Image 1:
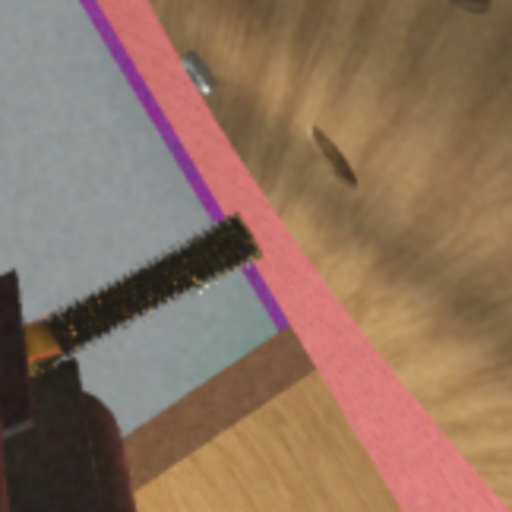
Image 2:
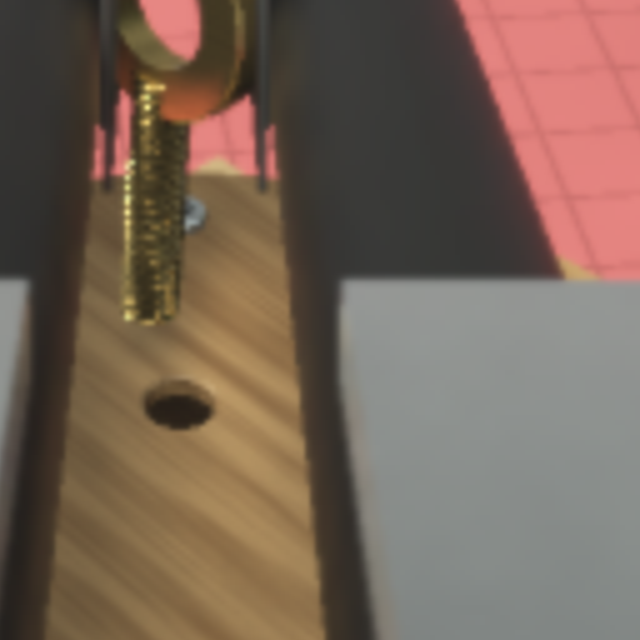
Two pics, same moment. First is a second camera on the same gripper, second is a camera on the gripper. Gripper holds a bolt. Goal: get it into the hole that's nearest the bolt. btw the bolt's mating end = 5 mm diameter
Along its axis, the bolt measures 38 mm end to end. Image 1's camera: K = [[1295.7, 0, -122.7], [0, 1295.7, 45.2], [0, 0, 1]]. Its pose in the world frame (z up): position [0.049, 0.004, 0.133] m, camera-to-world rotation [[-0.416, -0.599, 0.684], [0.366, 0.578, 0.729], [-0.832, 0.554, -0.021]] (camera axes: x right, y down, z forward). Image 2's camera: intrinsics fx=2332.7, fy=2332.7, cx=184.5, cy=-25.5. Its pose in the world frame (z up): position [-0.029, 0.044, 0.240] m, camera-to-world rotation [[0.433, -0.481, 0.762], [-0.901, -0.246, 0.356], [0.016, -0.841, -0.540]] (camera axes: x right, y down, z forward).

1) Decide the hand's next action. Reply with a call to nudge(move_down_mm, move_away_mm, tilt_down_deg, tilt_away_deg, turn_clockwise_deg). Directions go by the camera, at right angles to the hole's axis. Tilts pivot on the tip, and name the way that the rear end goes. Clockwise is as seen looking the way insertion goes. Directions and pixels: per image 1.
nudge(-1.6, -2.3, 6, -4, 0)
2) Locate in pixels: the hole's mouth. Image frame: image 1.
x=331, y=156
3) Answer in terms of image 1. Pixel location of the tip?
x=249, y=234
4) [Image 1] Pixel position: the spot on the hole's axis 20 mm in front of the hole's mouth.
x=139, y=285
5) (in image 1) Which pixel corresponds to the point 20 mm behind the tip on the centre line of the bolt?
x=48, y=340
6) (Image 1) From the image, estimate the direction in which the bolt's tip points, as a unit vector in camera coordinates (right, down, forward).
[0.87, -0.49, -0.08]
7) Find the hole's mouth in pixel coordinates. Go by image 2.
x=180, y=401
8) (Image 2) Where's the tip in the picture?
x=150, y=309
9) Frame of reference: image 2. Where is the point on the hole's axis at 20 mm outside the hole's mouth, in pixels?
x=183, y=215
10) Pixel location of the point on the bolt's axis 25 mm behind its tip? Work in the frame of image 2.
x=165, y=42
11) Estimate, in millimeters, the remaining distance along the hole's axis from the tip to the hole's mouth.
9.3 mm
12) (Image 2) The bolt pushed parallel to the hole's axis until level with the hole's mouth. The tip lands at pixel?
x=149, y=393
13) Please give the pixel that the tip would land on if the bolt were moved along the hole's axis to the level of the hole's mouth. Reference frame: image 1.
x=337, y=175
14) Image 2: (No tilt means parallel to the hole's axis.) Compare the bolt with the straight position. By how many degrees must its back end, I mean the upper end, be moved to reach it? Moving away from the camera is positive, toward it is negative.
-7°
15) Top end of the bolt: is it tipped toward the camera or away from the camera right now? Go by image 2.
away
